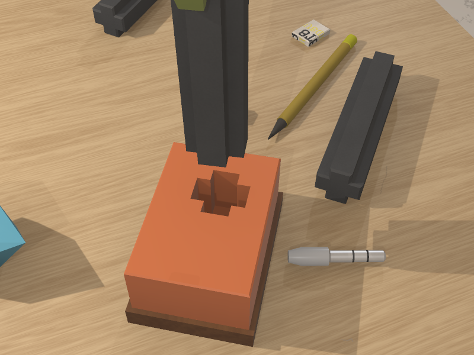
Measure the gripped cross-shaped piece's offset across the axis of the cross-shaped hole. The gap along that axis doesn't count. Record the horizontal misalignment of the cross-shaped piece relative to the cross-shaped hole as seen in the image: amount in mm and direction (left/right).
0.9 mm left

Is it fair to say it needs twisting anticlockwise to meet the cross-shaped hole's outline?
No

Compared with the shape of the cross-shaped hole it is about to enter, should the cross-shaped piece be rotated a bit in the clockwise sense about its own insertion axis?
Yes

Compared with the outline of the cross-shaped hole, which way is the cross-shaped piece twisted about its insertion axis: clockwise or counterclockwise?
It's twisted counterclockwise.
